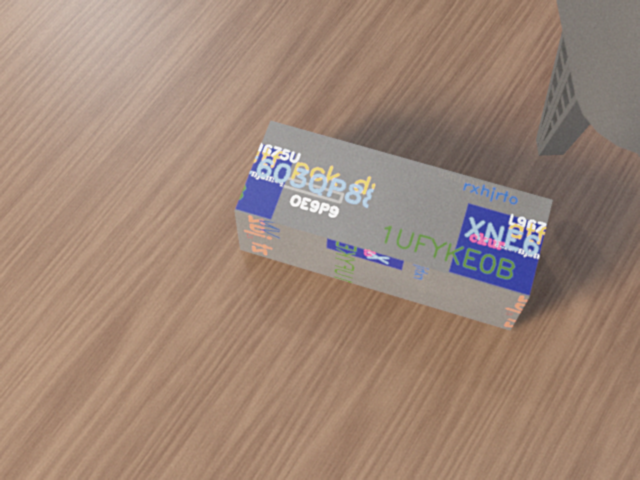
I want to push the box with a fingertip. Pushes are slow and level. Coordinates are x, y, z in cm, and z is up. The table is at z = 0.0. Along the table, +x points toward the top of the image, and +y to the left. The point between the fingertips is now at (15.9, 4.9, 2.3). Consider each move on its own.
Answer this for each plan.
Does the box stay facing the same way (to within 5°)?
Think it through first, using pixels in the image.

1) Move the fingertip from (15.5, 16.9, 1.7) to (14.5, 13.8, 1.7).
Center of mass: (390, 225)
Path: (186, 163) to (279, 190)
The line of the push goes through the center of mass.
That leaves almost no lever to turn it.
Answer: Yes

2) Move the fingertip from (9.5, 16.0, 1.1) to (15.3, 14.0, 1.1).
Center of mass: (390, 225)
Path: (208, 340) to (274, 177)
Looking along the push, its line passes 4.3 cm left of the center of mass.
Pushing on the left turns it clockwise.
Answer: No

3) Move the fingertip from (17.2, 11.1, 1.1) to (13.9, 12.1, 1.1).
Center of mass: (390, 225)
Path: (360, 129) to (330, 215)
Looking along the push, its line passes 2.0 cm right of the center of mass.
Pushing on the right turns it counterclockwise.
Answer: No

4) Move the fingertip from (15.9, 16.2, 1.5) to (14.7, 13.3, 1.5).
Center of mass: (390, 225)
Path: (209, 153) to (295, 187)
The line of the push goes through the center of mass.
That leaves almost no lever to turn it.
Answer: Yes

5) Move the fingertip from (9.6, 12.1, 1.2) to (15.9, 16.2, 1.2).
Center of mass: (390, 225)
Path: (331, 336) to (210, 157)
Looking along the push, its line passes 3.7 cm left of the center of mass.
Pushing on the left turns it clockwise.
Answer: No

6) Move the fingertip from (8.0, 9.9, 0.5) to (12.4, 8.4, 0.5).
Center of mass: (390, 225)
Path: (403, 392) to (440, 262)
Looking along the push, its line passes 1.9 cm right of the center of mass.
Pushing on the right turns it counterclockwise.
Answer: No

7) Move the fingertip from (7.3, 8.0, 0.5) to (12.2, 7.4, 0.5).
Center of mass: (390, 225)
Path: (462, 414) to (473, 270)
Looking along the push, its line passes 2.9 cm right of the center of mass.
Pushing on the right turns it counterclockwise.
Answer: No

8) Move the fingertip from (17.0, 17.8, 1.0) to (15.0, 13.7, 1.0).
Center of mass: (390, 225)
Path: (164, 134) to (282, 185)
The line of the push goes through the center of mass.
That leaves almost no lever to turn it.
Answer: Yes
